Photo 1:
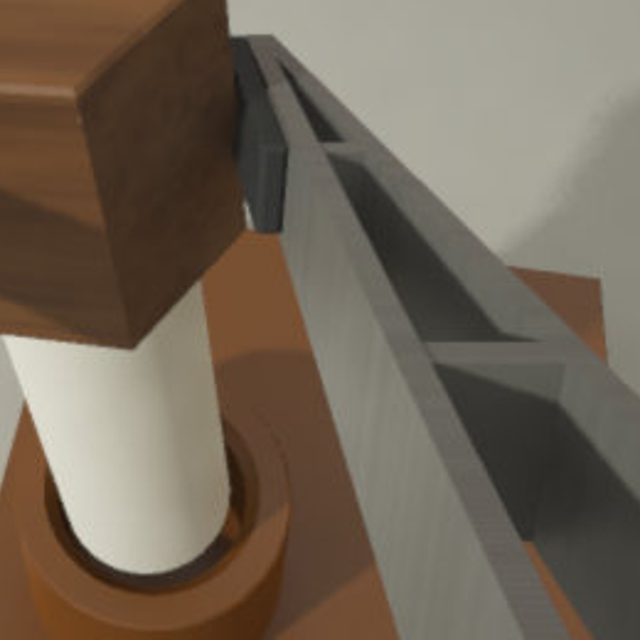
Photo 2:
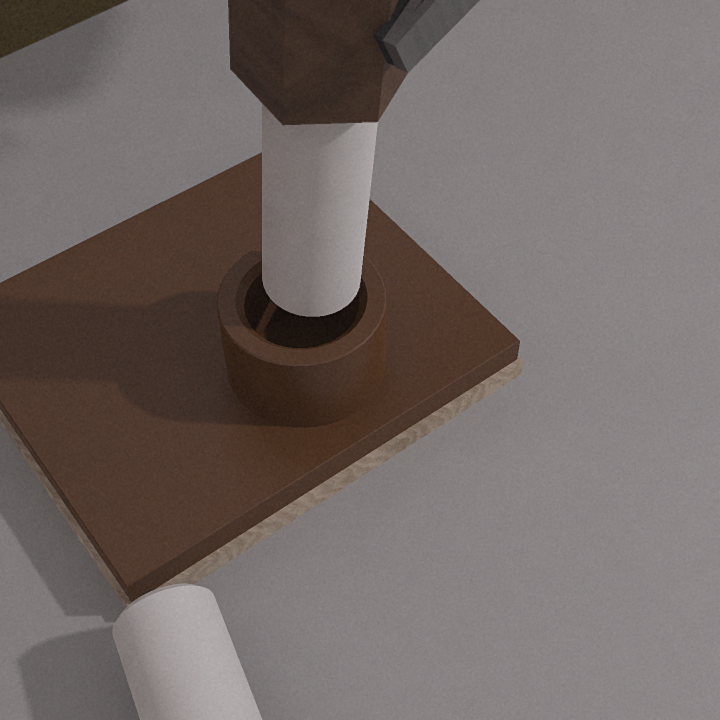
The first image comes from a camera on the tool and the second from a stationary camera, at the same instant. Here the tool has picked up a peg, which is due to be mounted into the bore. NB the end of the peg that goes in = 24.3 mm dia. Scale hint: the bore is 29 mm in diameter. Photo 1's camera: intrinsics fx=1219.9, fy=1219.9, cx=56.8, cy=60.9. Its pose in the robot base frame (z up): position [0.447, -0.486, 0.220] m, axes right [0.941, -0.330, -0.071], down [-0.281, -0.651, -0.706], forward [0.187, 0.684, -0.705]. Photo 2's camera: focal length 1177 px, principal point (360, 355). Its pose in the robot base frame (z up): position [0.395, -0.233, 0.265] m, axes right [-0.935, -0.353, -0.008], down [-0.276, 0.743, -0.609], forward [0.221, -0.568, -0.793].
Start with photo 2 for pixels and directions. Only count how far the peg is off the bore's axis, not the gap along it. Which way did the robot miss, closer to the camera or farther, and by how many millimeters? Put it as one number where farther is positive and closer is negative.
+2.0 mm
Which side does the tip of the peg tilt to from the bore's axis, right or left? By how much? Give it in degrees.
4° left
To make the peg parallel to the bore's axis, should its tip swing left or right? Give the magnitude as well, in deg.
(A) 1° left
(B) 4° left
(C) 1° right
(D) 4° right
D
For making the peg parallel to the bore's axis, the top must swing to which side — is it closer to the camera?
no
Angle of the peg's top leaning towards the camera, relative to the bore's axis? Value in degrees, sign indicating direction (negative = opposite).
3
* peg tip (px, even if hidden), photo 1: (148, 496)
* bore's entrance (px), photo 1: (151, 485)
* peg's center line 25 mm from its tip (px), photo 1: (127, 413)
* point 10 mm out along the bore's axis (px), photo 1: (149, 454)
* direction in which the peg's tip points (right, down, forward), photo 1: [0.16, 0.69, 0.70]
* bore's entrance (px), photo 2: (301, 297)
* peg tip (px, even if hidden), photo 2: (311, 281)
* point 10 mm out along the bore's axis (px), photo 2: (299, 270)
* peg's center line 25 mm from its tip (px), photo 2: (314, 214)
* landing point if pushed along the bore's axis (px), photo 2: (311, 290)
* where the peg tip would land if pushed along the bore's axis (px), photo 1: (148, 506)
